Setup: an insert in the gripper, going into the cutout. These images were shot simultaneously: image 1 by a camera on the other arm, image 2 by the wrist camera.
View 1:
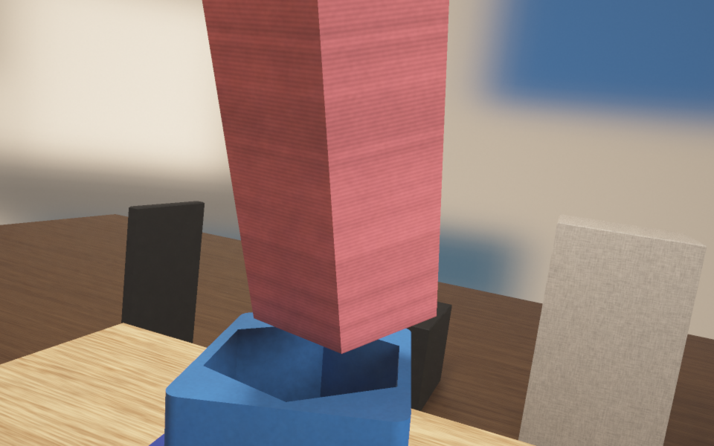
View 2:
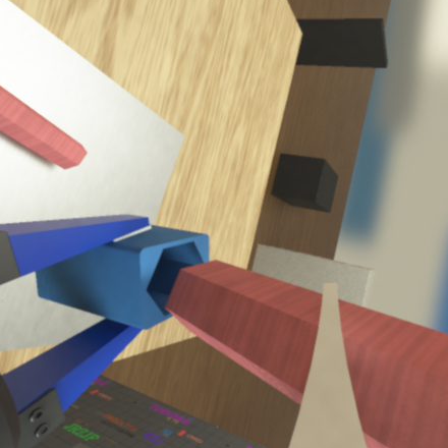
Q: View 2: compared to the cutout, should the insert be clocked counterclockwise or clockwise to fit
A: clockwise
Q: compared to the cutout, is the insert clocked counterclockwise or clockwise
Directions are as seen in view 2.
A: counterclockwise
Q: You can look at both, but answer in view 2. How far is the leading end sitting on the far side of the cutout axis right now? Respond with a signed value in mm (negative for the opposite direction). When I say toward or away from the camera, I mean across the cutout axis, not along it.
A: 3.7
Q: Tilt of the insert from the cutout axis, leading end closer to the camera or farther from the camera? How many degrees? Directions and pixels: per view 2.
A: farther, 21°
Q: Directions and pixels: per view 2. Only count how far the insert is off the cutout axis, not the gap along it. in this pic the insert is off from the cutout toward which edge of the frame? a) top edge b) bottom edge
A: b
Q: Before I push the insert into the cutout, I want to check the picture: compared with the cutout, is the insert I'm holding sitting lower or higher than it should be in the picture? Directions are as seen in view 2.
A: lower
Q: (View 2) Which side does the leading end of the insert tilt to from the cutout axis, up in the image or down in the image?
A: up
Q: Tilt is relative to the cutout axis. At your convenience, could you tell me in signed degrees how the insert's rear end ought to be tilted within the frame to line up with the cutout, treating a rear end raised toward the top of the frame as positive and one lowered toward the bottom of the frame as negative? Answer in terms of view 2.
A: +6°
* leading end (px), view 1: (347, 291)
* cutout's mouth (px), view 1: (309, 355)
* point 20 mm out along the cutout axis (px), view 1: (314, 259)
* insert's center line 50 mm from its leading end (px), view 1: (332, 30)
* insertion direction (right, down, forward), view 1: [-0.07, 0.99, 0.14]
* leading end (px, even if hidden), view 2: (201, 293)
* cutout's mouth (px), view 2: (179, 277)
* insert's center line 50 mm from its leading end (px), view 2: (260, 322)
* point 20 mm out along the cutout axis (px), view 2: (210, 284)
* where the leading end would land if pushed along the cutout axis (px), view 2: (180, 288)
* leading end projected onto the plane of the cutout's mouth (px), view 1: (342, 357)
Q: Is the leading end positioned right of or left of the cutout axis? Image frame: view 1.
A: right
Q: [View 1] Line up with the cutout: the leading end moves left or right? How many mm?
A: left, 6.8 mm
